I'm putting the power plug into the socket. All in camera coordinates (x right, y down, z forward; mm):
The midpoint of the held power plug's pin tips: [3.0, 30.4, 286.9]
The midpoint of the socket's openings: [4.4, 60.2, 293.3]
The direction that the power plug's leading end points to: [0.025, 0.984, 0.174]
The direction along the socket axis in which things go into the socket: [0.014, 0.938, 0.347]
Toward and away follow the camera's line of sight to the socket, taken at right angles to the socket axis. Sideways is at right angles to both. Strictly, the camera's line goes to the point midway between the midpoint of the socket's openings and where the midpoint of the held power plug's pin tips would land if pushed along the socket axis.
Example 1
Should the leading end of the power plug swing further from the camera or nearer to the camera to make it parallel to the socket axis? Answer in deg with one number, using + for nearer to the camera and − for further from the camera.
-10

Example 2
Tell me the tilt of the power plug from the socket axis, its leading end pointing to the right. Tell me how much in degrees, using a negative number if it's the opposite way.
+1

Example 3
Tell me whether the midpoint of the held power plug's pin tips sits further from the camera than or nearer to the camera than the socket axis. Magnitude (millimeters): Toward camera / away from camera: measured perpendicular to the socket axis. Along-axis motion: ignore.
4 mm further

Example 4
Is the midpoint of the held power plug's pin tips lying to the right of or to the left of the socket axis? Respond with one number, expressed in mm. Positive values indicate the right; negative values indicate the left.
-1
